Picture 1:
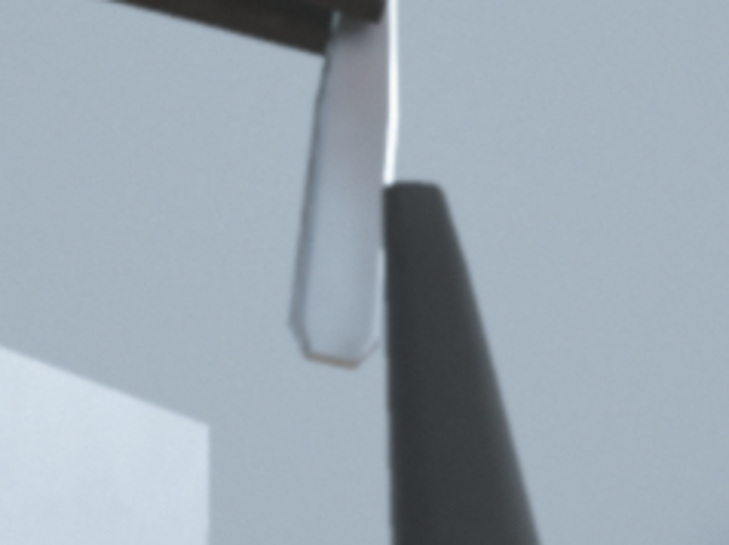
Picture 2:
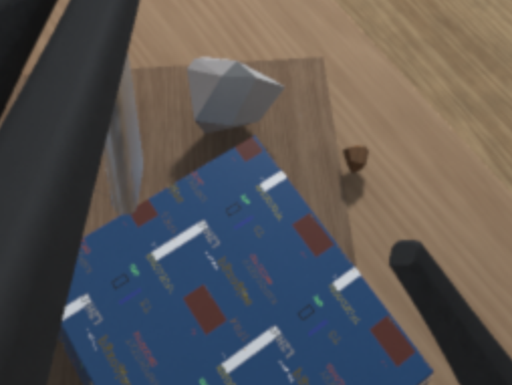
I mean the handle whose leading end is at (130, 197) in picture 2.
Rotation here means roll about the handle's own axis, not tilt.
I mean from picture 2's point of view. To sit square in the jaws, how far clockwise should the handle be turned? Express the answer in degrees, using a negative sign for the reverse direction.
+4
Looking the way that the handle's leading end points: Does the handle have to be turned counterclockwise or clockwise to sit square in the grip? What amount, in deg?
Clockwise, 4°
